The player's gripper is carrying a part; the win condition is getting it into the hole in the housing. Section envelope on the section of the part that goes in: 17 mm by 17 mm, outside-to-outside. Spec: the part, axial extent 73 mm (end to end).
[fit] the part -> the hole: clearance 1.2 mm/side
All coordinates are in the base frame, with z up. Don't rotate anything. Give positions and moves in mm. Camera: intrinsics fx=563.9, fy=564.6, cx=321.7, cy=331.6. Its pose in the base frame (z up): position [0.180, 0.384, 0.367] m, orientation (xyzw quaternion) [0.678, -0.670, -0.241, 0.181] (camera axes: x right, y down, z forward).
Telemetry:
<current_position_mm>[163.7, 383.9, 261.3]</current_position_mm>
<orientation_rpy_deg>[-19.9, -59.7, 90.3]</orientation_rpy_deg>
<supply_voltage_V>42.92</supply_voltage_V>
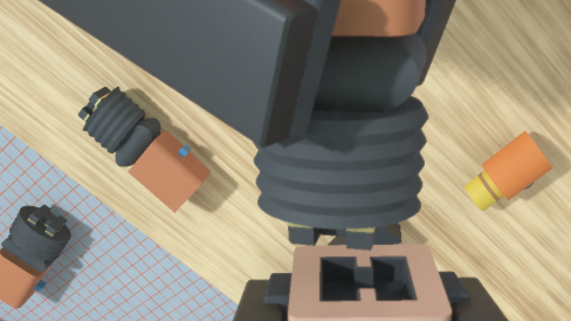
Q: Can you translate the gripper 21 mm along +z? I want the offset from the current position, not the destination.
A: [0.0, 0.0, 21.0]
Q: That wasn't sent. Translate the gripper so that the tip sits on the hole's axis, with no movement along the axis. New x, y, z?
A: [163.7, 377.8, 260.6]
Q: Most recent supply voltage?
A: 42.92 V
